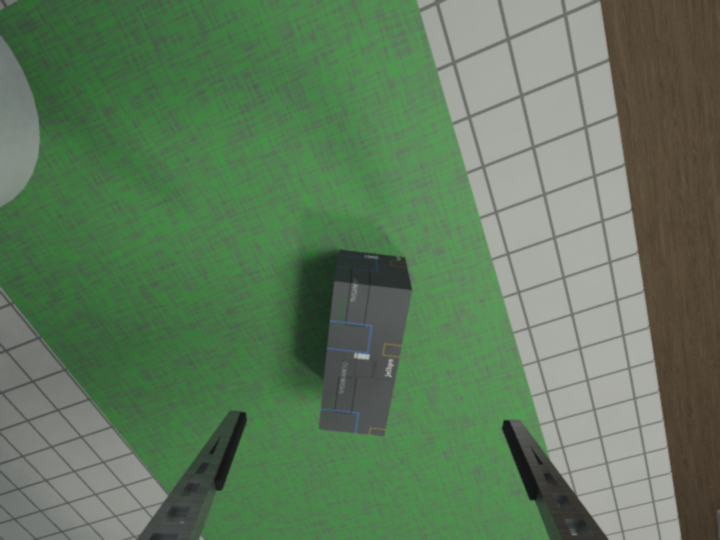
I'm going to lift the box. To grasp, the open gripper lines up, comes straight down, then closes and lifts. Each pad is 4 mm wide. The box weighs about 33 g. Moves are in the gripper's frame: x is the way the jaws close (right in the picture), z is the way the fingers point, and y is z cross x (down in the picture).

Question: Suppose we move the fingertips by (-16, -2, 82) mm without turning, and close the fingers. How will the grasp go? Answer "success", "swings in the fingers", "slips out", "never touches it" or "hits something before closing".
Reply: success
